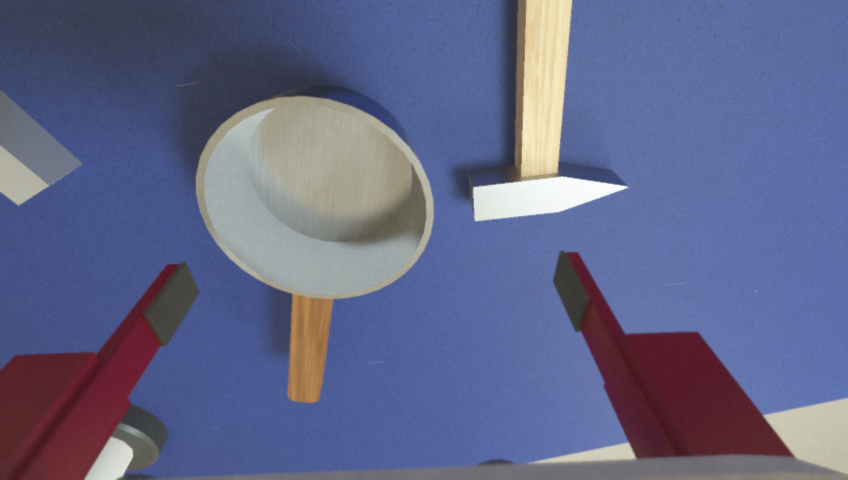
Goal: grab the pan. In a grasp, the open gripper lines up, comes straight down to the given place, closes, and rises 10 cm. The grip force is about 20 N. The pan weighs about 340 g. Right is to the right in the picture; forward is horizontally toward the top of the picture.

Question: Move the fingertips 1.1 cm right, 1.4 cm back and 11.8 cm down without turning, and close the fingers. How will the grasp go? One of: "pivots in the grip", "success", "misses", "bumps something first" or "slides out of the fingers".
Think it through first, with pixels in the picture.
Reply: Open fingertips: (326, 144) and (501, 140)
Their height above the table: 1.8 cm
Way in: clear.
The fingers overlap it by 2.6 cm from their tips.
Width at the pads: 1.2 cm
Once gripped, the pads press on it about 15° from head-on.
Weight: about 340 g
Center of mass: (326, 202), 5.8 cm horizontally from the middle of where it's gripped
That's more twist than the pads can resist.
Answer: pivots in the grip

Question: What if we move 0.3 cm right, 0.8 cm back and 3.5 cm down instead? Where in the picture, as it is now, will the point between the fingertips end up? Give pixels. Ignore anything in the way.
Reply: (394, 220)

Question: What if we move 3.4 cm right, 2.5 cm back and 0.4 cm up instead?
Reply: (507, 348)

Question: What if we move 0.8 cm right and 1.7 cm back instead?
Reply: (409, 319)

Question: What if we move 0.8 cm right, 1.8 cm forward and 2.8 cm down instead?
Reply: (406, 156)
